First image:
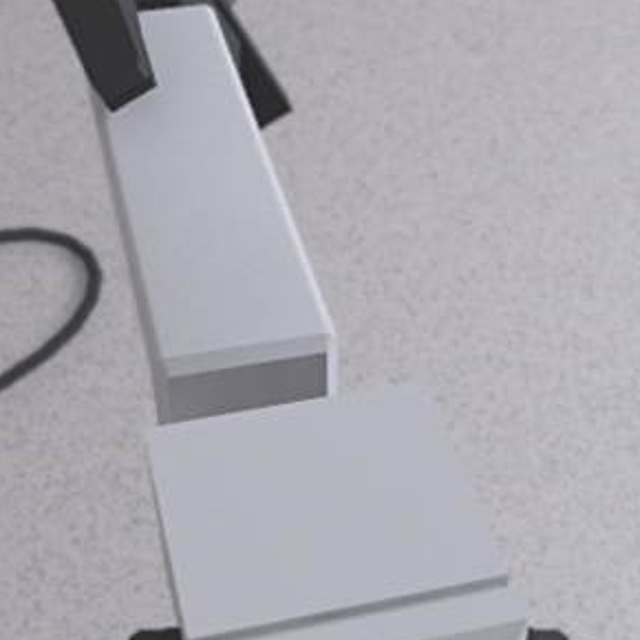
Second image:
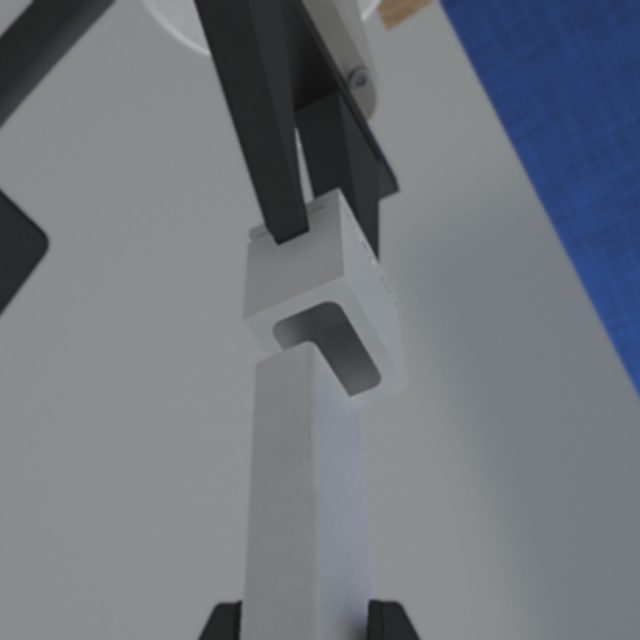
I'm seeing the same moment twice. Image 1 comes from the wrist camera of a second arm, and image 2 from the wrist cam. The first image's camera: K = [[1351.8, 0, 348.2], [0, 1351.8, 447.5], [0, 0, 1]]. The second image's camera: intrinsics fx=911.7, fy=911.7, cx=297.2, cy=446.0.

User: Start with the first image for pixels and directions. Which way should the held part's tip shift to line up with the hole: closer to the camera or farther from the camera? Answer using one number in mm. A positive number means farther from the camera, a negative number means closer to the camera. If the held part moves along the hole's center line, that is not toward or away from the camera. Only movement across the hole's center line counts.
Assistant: +2.6

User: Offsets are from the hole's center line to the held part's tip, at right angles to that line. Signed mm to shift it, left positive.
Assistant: -1.3 mm

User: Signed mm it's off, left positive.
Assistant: 1.3 mm

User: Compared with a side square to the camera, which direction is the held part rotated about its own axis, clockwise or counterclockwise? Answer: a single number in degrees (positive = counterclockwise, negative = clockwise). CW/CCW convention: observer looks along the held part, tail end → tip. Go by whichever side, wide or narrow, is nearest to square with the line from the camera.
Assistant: +10

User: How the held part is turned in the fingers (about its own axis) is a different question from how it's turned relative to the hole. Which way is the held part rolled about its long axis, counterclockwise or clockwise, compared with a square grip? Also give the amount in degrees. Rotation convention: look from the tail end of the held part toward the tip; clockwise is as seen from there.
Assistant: Counterclockwise, 27°

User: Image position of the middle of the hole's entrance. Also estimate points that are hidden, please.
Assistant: [290, 473]

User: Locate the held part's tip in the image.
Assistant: [250, 394]

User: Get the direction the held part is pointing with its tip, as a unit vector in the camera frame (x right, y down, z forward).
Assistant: [0.25, 0.70, -0.67]

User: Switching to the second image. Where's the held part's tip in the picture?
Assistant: [308, 386]

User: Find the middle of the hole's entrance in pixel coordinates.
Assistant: [328, 355]

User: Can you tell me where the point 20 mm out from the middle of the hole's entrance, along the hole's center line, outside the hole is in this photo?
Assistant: [331, 452]

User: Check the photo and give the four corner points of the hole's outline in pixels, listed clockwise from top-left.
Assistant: [266, 325], [335, 296], [386, 383], [321, 408]

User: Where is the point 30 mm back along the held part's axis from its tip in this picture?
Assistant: [310, 556]

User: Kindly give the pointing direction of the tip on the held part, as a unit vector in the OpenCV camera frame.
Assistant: [0.00, -0.69, 0.72]

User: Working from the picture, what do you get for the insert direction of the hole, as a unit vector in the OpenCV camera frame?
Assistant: [0.00, -0.69, 0.72]

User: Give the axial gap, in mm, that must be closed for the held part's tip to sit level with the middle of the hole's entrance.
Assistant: 7.5 mm

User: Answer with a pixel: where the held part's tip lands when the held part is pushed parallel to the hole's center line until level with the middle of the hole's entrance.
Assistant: [308, 353]

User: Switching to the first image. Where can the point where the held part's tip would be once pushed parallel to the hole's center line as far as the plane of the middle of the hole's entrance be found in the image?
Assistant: [268, 457]

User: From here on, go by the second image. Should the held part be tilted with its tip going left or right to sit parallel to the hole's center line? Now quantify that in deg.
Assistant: 0°
